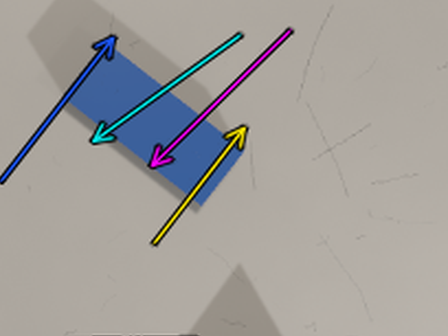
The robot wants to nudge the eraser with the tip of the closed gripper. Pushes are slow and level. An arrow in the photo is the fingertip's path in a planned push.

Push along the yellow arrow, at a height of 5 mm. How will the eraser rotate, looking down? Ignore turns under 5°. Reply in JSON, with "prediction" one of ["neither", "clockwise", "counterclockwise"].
{"prediction": "counterclockwise"}
